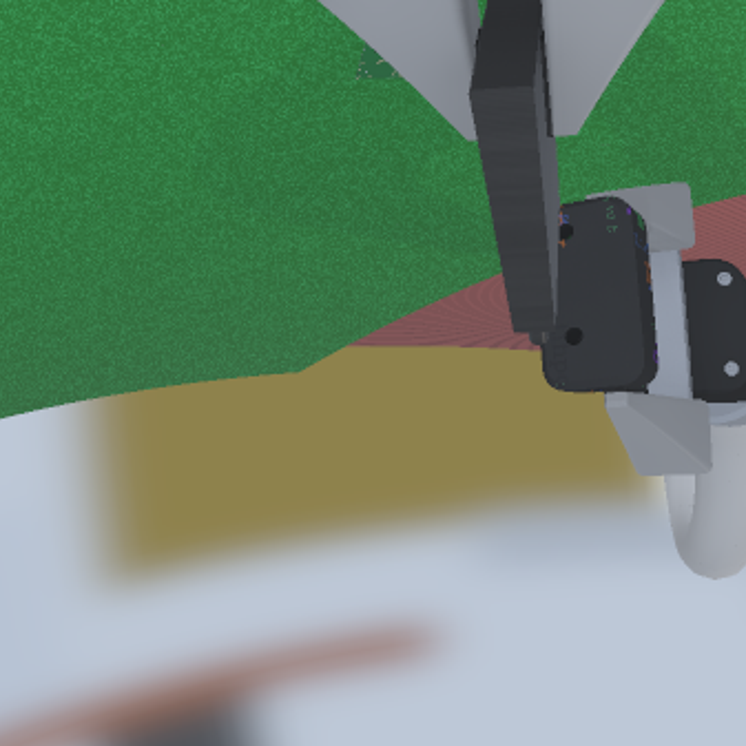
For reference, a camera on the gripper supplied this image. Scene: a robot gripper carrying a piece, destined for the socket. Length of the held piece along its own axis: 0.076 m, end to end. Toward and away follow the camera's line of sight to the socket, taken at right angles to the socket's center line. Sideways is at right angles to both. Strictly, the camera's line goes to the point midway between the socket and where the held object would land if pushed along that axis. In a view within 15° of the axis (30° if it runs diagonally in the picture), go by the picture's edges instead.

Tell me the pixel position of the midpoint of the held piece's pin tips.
(540, 289)
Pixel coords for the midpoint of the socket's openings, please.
(569, 283)
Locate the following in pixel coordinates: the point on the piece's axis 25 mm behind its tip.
(533, 220)
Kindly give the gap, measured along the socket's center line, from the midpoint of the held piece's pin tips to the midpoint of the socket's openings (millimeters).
22
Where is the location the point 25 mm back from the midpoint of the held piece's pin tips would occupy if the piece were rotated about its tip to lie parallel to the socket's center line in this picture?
(490, 270)
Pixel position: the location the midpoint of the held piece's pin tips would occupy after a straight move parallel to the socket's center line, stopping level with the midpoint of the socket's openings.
(575, 302)
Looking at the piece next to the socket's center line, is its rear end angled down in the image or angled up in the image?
Up
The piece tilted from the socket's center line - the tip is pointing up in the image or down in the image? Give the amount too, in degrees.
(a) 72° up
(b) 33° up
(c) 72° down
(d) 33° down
d
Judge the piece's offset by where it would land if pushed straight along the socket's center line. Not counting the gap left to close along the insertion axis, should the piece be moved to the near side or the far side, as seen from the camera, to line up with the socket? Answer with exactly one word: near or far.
far
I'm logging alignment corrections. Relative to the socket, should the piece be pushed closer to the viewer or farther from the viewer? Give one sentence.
It should be pushed farther from the viewer.
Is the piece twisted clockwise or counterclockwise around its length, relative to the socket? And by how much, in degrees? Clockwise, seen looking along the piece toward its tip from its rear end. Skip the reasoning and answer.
0°
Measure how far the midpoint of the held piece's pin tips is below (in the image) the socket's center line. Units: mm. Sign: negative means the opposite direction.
4
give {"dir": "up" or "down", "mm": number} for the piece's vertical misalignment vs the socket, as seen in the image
{"dir": "down", "mm": 4}
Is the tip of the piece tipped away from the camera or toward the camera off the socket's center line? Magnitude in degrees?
4° away
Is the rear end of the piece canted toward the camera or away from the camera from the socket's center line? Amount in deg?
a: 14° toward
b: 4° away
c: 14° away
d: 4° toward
d
